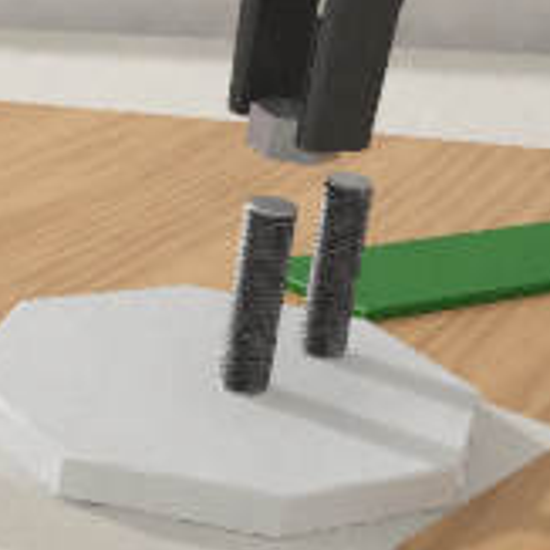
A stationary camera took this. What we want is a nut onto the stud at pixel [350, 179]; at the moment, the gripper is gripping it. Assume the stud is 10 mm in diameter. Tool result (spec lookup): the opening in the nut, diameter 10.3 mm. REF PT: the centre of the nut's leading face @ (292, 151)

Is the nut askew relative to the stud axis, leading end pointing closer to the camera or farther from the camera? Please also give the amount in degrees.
0°
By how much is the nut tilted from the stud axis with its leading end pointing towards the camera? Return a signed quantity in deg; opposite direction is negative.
0
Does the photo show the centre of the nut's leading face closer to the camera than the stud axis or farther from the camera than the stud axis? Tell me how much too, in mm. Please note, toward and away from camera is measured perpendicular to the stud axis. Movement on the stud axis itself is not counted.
Unclear from this view: somewhere between 3 mm closer and 7 mm farther. A closer look or another angle would help.
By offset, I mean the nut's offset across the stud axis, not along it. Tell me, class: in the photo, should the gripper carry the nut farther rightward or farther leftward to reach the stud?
It should carry it farther rightward.
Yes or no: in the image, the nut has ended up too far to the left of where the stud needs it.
Yes
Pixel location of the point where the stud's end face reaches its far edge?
(351, 172)
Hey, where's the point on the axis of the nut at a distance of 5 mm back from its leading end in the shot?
(296, 127)
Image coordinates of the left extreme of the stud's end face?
(326, 174)
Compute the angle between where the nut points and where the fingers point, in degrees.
0°
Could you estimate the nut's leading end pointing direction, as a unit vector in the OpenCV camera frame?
[-0.20, 0.95, 0.24]
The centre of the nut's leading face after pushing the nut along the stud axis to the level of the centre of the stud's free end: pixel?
(289, 167)
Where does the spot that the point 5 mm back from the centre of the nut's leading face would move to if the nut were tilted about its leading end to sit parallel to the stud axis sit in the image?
(296, 127)
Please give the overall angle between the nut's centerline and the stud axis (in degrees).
0°
